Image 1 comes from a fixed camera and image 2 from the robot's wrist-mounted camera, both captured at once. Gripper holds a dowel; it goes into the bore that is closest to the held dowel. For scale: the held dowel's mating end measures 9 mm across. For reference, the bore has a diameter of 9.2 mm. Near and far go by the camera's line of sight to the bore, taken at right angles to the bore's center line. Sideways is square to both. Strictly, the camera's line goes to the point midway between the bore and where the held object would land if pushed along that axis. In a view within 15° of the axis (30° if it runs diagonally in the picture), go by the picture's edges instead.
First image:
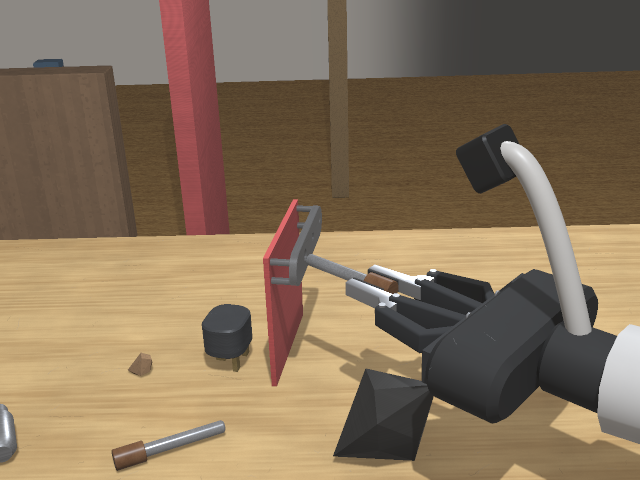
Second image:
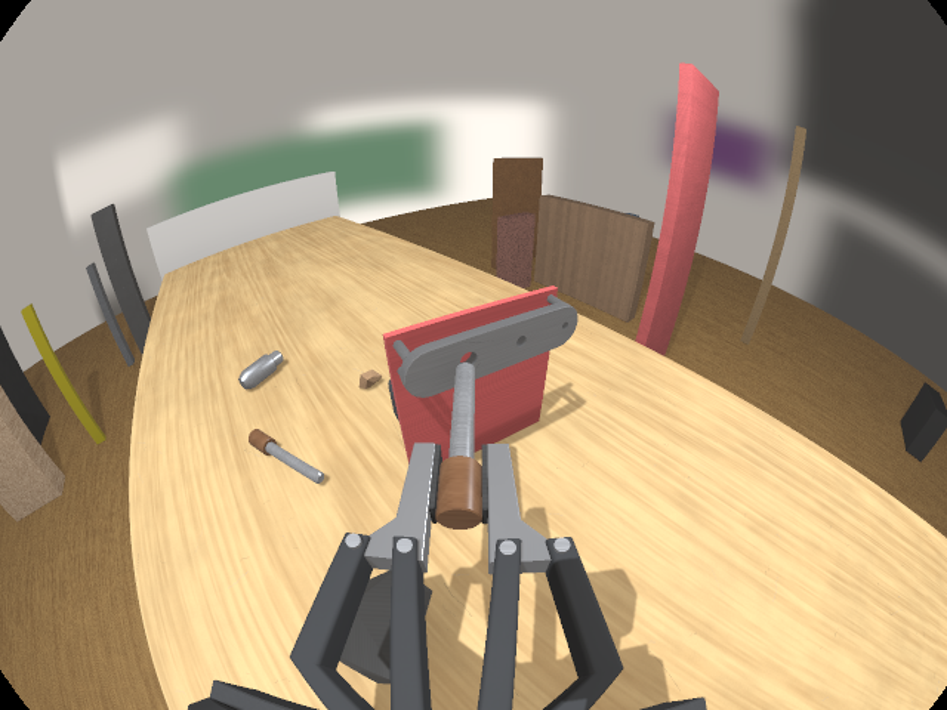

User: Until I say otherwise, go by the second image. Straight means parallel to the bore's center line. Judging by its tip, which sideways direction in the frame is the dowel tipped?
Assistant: Right
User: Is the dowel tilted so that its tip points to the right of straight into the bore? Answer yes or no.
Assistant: yes
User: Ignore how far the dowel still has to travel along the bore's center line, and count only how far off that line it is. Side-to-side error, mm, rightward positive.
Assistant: -4 mm
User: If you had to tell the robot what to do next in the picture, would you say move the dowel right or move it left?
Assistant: I'd say move it right.
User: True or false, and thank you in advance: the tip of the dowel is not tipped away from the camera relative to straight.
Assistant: False
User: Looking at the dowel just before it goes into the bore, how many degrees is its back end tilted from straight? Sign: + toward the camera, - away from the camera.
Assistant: +19°
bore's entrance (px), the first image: [305, 254]
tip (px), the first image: [308, 259]
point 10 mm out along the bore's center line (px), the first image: [318, 255]
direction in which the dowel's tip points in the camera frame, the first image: [-0.75, -0.27, 0.61]
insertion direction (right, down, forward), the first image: [-0.98, -0.05, 0.17]
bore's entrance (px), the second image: [468, 360]
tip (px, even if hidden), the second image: [465, 368]
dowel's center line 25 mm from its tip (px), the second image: [463, 405]
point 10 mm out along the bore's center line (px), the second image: [479, 371]
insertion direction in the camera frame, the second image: [-0.52, -0.50, 0.69]
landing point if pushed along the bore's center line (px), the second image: [462, 365]
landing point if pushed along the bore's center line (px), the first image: [304, 258]
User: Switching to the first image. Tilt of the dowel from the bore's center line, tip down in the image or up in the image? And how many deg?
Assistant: 14 degrees up
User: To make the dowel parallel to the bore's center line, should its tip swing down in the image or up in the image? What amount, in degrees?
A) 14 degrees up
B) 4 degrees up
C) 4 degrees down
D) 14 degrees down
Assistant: D
